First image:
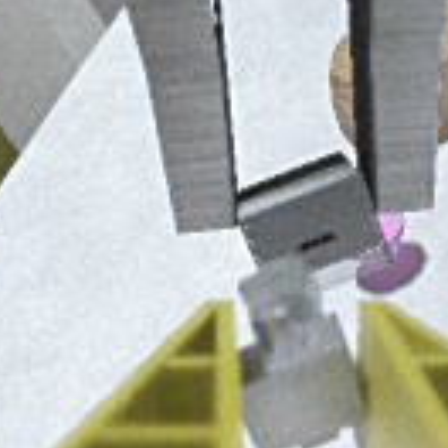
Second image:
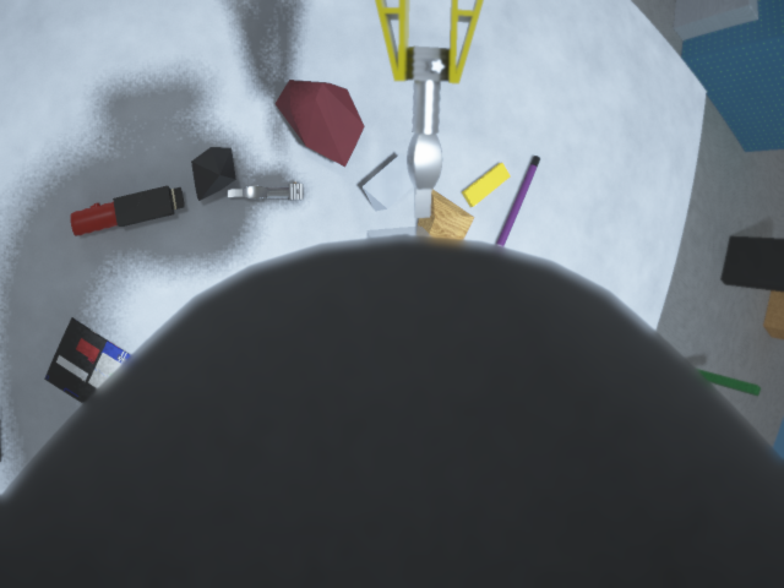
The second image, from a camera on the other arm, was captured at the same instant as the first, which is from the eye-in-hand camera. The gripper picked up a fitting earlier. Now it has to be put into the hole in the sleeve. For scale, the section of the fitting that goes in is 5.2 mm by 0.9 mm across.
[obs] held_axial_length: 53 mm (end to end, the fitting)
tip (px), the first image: [274, 262]
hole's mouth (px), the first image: [316, 242]
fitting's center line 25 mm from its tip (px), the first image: [285, 315]
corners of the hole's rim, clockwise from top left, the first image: [297, 245], [333, 231], [336, 239], [300, 252]
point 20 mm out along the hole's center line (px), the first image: [331, 278]
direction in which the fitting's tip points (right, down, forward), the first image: [0.01, -0.34, 0.94]
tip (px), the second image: [422, 217]
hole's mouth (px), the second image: [400, 235]
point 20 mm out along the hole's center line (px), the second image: [402, 174]
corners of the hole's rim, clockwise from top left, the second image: [391, 235], [408, 234], [409, 235], [392, 237]
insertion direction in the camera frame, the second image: [-0.02, 0.88, 0.48]
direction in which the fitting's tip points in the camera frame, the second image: [-0.02, 0.88, 0.48]
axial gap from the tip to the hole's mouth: 6.1 mm
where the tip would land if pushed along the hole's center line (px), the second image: [421, 235]
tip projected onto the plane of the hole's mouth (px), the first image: [272, 251]

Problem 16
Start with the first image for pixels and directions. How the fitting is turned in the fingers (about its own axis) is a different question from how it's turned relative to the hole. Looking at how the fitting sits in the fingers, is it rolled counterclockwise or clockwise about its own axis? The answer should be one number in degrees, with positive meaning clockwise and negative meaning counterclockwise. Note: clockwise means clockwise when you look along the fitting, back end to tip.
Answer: -22

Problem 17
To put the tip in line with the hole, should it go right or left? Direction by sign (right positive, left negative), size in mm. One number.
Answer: 6.5

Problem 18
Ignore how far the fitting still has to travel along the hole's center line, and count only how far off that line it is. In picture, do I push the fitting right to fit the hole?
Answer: Yes

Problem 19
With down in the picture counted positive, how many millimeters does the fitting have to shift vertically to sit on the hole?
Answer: -1.5 mm

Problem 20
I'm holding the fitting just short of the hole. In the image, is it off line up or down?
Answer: down

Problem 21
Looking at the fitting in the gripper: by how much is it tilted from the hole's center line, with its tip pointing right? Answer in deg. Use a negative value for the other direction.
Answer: 0
